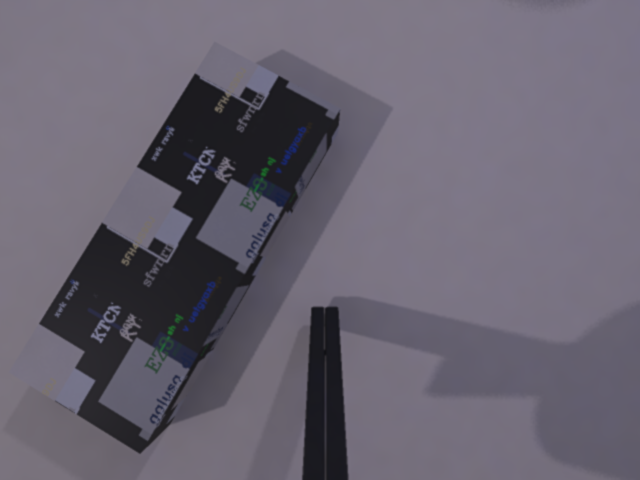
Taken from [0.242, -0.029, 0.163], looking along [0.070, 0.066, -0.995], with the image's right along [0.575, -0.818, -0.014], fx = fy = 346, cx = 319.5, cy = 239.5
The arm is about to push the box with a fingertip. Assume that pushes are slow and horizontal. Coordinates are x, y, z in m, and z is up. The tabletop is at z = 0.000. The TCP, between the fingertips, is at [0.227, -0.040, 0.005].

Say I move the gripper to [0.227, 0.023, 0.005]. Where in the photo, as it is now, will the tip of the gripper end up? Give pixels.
[214, 234]

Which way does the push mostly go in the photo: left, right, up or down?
left

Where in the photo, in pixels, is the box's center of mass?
[191, 239]

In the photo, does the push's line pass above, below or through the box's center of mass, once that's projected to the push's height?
Above it

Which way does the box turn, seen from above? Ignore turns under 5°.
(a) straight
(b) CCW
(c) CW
b
